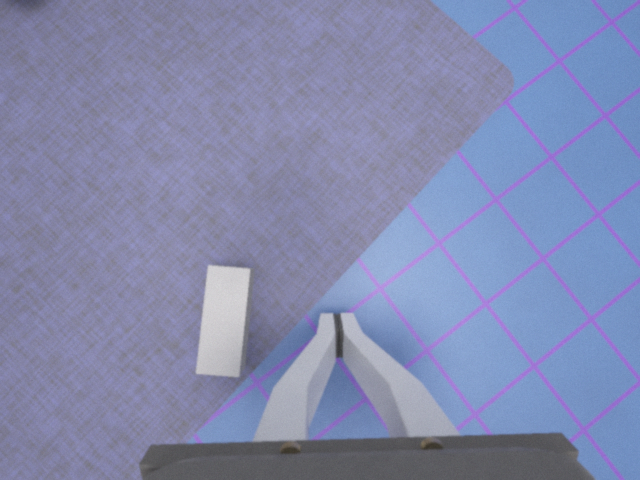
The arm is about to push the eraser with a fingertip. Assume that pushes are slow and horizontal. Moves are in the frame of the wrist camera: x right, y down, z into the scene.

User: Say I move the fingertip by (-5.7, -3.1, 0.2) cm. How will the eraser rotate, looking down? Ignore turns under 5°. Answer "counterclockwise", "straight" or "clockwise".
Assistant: counterclockwise
